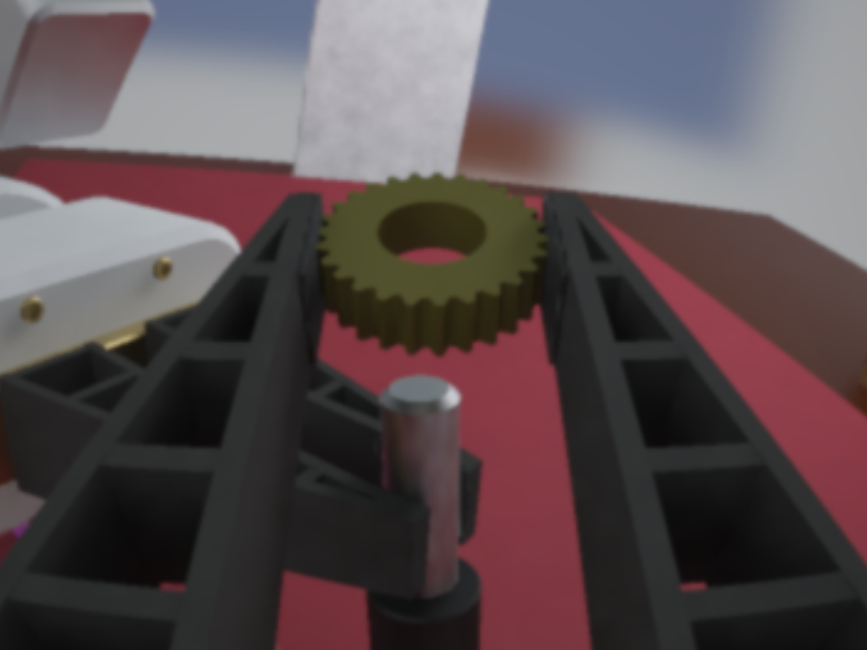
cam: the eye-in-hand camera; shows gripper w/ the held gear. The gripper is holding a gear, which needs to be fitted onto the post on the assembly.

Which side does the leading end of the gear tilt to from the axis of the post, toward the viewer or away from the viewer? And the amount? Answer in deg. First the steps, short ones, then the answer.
If it were straight, the gear would be seen about 73° from end-on
It's seen about 52° from end-on
Its tail end leans 73 - 52 = 21° toward the viewer, so its leading end points away from the viewer
Answer: 21° away
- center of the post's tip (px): [419, 388]
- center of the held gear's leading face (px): [432, 279]
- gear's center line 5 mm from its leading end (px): [432, 249]
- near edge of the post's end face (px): [419, 401]
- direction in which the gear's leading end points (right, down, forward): [0.00, 0.79, 0.62]
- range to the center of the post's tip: 11.1 cm
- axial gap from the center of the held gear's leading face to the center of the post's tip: 16.7 mm
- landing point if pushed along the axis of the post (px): [433, 391]
